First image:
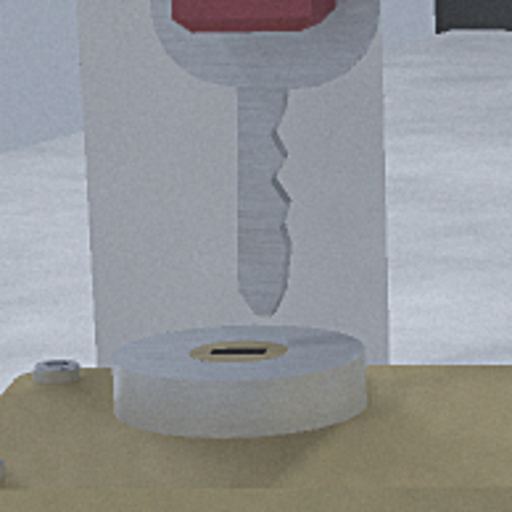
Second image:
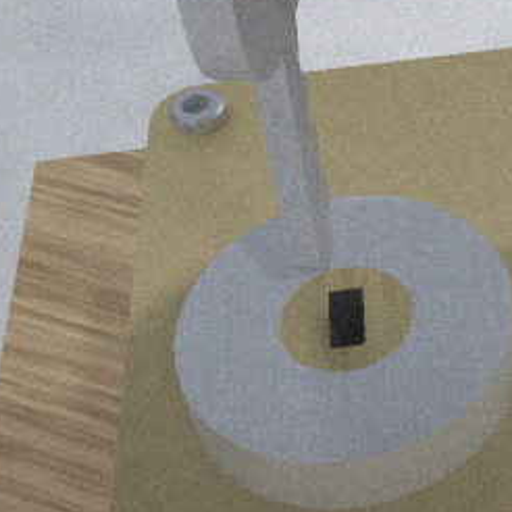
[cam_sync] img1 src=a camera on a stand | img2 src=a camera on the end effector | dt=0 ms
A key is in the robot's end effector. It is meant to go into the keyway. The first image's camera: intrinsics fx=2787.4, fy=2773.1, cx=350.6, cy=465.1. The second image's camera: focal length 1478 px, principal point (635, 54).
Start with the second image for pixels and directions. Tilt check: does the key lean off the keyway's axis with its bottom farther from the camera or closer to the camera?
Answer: closer
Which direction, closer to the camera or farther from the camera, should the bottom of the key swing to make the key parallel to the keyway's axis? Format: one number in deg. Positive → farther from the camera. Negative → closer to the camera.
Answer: +2
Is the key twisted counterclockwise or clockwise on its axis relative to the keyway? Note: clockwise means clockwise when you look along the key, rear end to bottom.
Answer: clockwise
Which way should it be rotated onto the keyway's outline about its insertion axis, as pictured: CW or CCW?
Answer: CCW
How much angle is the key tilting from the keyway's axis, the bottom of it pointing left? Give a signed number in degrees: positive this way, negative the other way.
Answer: +1
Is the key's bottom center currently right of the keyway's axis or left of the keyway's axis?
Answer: left
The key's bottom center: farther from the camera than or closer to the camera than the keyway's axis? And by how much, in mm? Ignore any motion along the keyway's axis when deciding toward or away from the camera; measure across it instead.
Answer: 3.5 mm farther
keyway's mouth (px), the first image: (238, 351)
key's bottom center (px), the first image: (266, 313)
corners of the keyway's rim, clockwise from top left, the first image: (213, 349), (267, 348), (264, 354), (209, 354)
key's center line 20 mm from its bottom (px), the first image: (265, 152)
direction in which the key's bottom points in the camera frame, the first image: [0.00, 0.96, 0.28]
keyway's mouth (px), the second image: (346, 317)
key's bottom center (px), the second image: (316, 263)
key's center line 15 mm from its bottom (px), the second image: (293, 141)
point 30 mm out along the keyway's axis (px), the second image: (296, 74)
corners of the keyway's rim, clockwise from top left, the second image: (328, 292), (362, 287), (365, 344), (330, 349)
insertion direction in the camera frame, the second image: [0.00, 0.76, 0.66]
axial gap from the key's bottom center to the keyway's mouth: 4.3 mm
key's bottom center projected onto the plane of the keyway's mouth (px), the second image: (323, 293)
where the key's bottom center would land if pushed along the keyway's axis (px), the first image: (267, 347)
